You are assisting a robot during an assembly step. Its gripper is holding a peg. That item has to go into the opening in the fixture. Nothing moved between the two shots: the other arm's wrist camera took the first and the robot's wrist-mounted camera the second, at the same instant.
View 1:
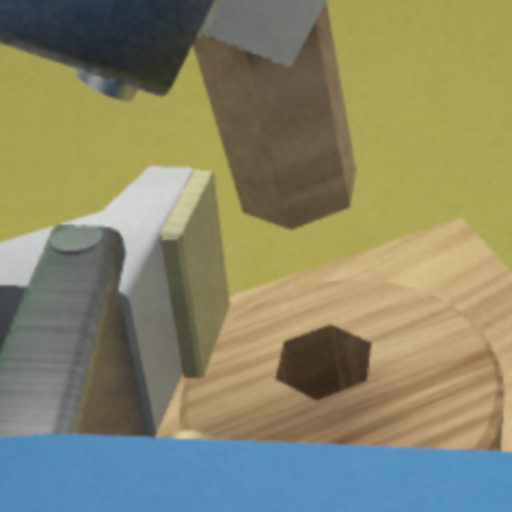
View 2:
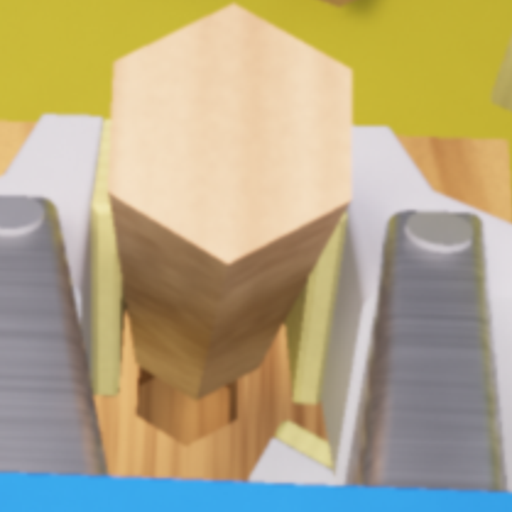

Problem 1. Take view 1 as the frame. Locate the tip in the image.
(300, 191)
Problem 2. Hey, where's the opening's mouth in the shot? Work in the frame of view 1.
(324, 360)
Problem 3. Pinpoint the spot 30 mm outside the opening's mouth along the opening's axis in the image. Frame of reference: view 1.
(303, 214)
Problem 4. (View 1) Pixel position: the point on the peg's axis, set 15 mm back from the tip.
(278, 94)
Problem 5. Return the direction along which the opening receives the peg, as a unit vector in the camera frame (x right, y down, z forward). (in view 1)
[0.02, 0.75, 0.66]
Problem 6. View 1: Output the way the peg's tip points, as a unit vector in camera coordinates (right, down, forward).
[0.09, 0.73, 0.68]
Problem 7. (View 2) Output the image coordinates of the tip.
(198, 330)
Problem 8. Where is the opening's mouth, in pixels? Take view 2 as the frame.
(187, 388)
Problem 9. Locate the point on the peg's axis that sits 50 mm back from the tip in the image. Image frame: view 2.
(217, 210)
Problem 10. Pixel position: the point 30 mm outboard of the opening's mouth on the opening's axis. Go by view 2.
(195, 339)
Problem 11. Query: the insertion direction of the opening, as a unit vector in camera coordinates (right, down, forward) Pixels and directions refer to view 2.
[0.00, 0.32, 0.95]
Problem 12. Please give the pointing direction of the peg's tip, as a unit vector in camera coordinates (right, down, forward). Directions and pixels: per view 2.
[0.01, 0.25, 0.97]
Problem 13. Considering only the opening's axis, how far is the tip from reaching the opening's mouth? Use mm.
34.0 mm
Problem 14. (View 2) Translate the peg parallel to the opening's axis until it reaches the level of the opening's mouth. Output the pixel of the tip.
(188, 388)
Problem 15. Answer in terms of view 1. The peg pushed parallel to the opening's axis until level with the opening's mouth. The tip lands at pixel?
(324, 361)
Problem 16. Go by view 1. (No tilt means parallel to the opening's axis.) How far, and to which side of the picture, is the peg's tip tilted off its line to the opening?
4° to the right
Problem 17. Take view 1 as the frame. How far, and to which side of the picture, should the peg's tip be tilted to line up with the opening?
4° to the left
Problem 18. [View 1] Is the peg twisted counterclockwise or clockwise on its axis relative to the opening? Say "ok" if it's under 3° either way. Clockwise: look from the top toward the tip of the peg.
ok
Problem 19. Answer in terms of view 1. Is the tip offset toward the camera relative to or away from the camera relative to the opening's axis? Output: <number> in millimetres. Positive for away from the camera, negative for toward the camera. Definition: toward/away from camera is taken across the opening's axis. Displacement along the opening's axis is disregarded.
-0.1
